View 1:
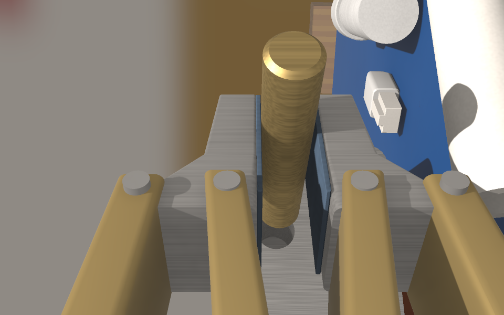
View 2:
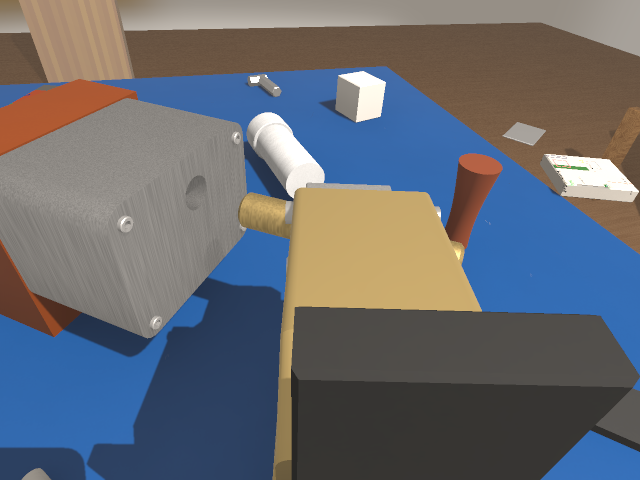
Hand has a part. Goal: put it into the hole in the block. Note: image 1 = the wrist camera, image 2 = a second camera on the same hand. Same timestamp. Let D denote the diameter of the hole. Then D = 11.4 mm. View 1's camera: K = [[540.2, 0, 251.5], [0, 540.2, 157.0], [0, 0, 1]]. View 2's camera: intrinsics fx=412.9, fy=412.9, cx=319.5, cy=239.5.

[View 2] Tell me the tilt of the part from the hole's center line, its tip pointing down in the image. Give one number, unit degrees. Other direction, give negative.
+1.6

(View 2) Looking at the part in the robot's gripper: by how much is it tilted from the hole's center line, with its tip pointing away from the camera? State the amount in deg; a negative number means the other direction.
-1.4
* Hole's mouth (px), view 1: (275, 230)
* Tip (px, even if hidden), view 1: (278, 211)
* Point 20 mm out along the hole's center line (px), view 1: (279, 204)
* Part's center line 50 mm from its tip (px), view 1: (289, 101)
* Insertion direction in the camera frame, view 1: [0.00, 0.47, 0.88]
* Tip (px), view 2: (244, 209)
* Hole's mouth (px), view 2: (196, 193)
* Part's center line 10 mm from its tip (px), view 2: (274, 216)
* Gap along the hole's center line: 18.0 mm
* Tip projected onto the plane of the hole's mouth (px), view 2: (194, 194)
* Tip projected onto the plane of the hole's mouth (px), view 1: (275, 234)
